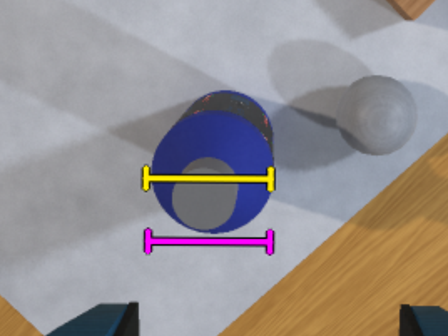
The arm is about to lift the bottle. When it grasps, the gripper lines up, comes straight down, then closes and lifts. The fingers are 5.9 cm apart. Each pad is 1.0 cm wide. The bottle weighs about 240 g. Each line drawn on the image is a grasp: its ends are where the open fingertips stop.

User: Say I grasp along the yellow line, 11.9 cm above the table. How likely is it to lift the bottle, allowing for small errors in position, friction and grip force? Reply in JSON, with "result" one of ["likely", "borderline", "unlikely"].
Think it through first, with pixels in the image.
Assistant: Open fingertips: (146, 178) and (270, 179)
Way in: clear.
The fingers overlap it by 2.3 cm from their tips.
Width at the pads: 2.8 cm
Once gripped, the pads press on it head-on.
Weight: about 240 g
Center of mass: (218, 157), 0.3 cm horizontally from the middle of where it's gripped
The pads can hold that.
Answer: {"result": "likely"}
